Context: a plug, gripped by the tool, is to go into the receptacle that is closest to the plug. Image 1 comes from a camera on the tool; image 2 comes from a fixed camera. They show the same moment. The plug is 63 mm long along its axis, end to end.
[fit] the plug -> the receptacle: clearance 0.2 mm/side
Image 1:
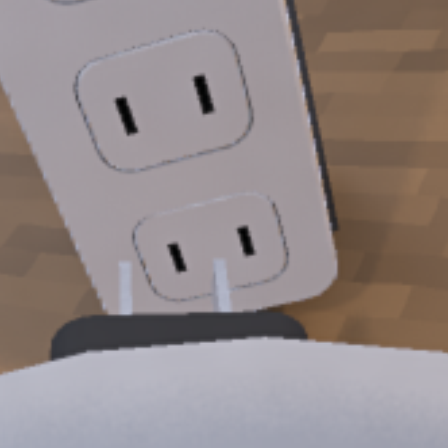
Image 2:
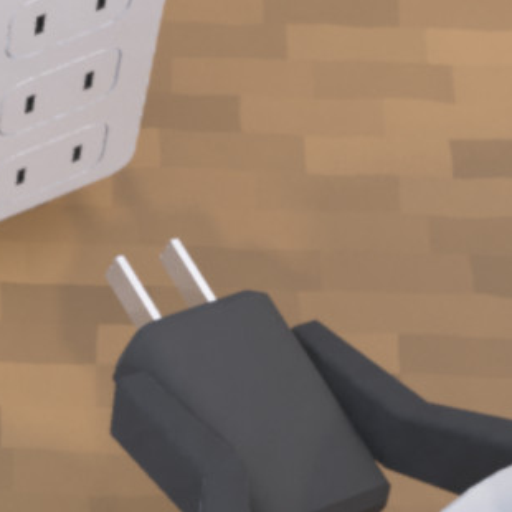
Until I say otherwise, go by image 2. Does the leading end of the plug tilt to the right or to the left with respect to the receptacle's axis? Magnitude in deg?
2° left

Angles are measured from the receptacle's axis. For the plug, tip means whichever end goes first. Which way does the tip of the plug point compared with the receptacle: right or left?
Left

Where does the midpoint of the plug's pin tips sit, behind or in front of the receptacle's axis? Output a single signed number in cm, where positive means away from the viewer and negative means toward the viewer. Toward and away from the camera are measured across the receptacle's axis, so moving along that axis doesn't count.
0.4

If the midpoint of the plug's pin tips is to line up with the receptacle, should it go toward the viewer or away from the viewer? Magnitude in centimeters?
0.4 cm toward

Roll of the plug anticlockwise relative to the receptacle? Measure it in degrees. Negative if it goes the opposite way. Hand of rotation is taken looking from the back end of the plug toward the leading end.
-17

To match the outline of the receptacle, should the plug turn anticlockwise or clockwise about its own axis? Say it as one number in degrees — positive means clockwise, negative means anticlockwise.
-17

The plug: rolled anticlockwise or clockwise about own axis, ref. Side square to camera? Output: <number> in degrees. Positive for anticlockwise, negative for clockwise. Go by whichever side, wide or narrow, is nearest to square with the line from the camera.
-35
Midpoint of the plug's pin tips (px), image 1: (171,277)
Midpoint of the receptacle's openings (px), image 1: (164,105)
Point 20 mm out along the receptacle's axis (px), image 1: (165,181)
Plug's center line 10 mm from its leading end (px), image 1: (175,326)
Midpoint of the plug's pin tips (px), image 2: (140,255)
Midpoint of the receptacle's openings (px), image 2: (59,92)
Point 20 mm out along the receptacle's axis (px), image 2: (107,176)
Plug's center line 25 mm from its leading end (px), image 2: (208,366)
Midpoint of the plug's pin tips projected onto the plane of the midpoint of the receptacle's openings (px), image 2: (54,105)
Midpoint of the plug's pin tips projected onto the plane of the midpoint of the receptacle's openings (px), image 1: (169,131)

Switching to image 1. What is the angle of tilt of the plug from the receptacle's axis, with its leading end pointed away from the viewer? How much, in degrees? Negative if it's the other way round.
1

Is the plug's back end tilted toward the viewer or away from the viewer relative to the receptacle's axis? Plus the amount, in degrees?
1° toward
